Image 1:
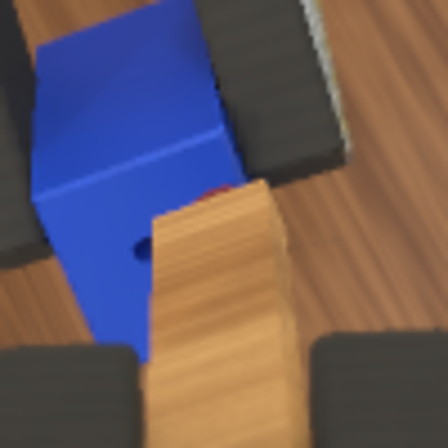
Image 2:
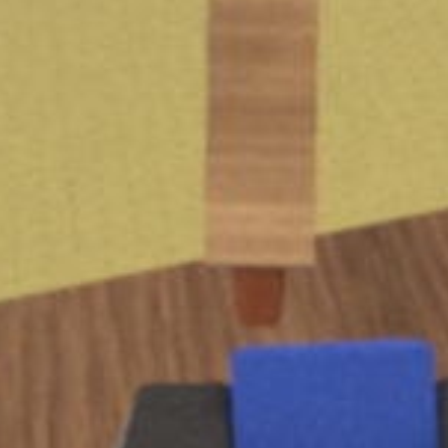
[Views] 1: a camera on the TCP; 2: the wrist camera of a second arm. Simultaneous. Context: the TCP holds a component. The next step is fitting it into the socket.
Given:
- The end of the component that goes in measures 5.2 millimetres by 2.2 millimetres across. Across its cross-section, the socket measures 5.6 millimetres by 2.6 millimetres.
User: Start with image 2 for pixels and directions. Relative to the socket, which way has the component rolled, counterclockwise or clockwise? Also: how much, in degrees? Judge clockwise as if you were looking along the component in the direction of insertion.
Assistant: counterclockwise, 1°

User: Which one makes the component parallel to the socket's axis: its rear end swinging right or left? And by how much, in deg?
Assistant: left, 3°

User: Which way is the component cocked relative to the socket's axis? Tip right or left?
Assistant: left

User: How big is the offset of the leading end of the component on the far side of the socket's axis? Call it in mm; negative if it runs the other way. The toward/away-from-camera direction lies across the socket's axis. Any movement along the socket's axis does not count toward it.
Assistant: -4.0

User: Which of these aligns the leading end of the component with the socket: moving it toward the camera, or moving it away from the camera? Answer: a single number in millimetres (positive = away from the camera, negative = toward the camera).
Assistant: 4.0
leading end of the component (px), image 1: (217, 194)
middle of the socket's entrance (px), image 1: (159, 245)
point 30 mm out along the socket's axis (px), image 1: (176, 391)
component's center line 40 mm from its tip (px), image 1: (227, 406)
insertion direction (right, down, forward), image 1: [-0.08, -0.47, 0.88]
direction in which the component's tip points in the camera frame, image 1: [-0.02, -0.49, 0.87]
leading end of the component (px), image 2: (258, 327)
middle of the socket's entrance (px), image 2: (329, 344)
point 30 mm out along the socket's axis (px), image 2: (316, 61)
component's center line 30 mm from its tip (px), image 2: (262, 33)
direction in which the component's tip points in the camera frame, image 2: [-0.02, 1.00, 0.05]
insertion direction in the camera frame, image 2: [0.04, 1.00, 0.05]
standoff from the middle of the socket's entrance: 2.2 mm
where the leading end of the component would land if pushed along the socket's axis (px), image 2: (259, 348)
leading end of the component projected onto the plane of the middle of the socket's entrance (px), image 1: (216, 185)
